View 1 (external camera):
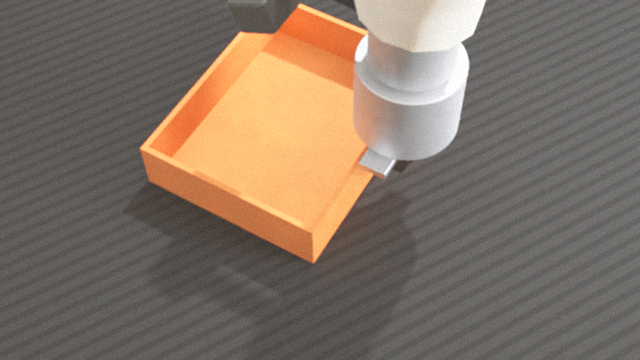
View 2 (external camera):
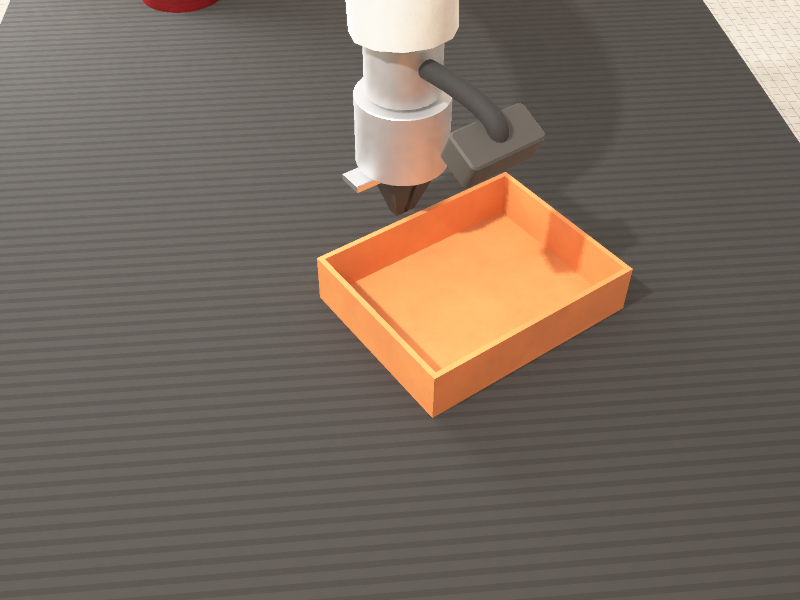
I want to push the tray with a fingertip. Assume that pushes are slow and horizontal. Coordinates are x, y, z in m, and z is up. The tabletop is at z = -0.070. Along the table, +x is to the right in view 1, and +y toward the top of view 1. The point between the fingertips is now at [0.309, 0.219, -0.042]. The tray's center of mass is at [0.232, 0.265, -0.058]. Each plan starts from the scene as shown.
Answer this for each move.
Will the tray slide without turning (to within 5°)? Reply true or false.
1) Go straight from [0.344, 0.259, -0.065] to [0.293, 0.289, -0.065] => false
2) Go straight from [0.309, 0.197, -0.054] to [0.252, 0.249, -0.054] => true
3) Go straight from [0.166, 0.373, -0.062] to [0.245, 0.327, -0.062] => false
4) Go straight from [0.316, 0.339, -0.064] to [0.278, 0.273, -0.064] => false
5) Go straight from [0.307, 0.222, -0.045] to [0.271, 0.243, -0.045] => true
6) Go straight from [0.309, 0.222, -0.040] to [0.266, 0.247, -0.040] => true
